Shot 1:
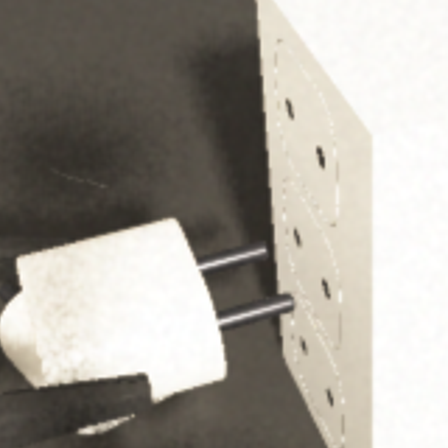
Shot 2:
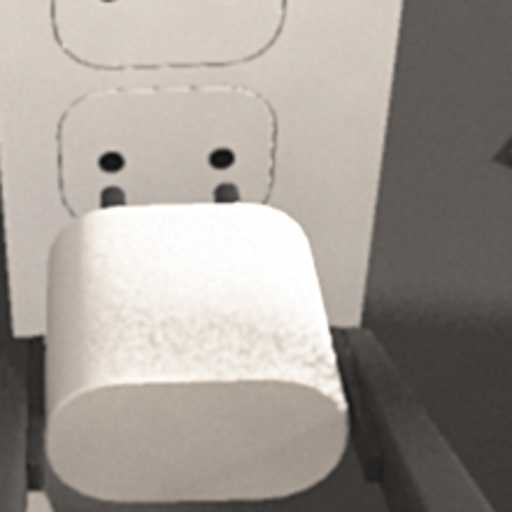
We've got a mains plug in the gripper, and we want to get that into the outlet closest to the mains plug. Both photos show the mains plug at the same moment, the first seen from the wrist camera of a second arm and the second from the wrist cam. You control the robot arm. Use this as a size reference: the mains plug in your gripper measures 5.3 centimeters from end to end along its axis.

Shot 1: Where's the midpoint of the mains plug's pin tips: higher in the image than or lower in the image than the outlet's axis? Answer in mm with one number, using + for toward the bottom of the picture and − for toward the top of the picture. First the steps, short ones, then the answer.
Leading end at (279,274), outlet at (311,262)
Gap along the axis ≈ 7.4 mm
Pushed straight in, it lands at (311,266)
Its miss has a component of 3.8 px toward the bottom of the picture
Scale that way ≈ 4.54 px/mm
Offset = 3.8 / 4.54 = 0.8 mm
=> 0.8

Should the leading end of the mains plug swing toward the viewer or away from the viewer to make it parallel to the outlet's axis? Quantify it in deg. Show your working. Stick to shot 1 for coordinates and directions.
If it were straight, the mains plug would be seen about 78° from end-on
It's seen about 79° from end-on
Its rear end leans 79 - 78 = 1° away from the viewer, so its leading end points toward the viewer
=> Away, 1°

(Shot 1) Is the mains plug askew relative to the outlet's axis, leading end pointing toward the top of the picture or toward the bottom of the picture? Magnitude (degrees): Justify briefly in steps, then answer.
Leading end at (279,274)
50 mm back along its center line: (52,336)
If it were straight, that would be at (51,332)
The difference has a component of 4.2 px toward the bottom of the picture
At about 4.79 px/mm, that's 4.2 / 4.79 = 0.9 mm
Its rear end leans asin(0.9 / 50) = 1° that way, so its leading end points toward the top of the picture
=> Up, 1°

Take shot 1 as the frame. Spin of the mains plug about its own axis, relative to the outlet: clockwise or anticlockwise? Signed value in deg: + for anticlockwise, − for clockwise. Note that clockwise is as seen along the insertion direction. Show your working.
Across its leading end, its midline runs from (278,267) to (280,281)
Matched to the outlet, that would run from (278,267) to (280,281)
So it's rolled about 0°
=> 0
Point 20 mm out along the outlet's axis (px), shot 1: (223,284)
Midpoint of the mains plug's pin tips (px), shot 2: (169,192)
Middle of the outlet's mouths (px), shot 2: (166,160)
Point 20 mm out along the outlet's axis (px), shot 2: (175,234)
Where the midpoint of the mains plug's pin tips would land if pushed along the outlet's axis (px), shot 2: (165,166)
